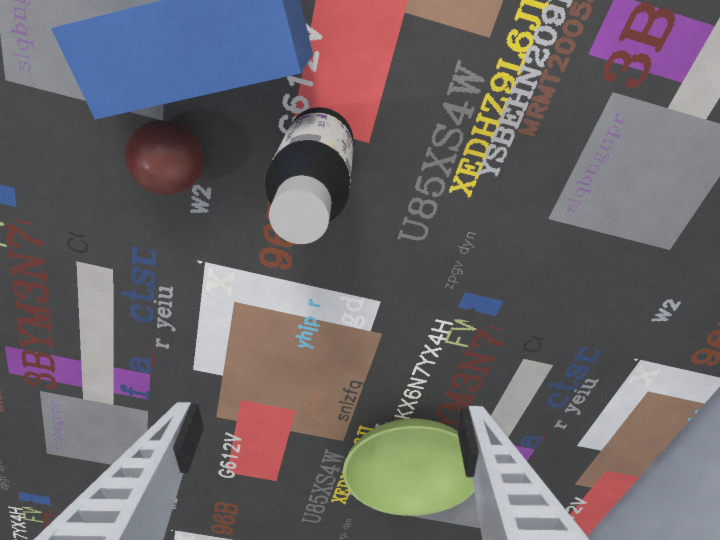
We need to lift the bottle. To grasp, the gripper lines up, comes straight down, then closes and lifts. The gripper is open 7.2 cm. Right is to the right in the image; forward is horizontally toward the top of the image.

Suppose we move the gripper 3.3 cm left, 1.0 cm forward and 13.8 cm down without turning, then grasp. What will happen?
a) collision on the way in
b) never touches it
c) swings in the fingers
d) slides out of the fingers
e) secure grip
e

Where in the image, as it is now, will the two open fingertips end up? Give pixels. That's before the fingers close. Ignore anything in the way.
(212, 191) and (354, 192)

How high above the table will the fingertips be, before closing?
9.6 cm

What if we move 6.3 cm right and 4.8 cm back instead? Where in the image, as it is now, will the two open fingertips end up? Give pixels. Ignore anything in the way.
(416, 519) and (637, 522)

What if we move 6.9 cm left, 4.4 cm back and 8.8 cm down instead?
(127, 337) and (276, 338)

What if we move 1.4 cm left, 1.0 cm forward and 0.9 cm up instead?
(130, 414) and (414, 417)

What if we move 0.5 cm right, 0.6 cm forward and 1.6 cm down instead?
(230, 361) and (469, 364)

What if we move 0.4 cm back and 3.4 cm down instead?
(232, 346) and (442, 348)
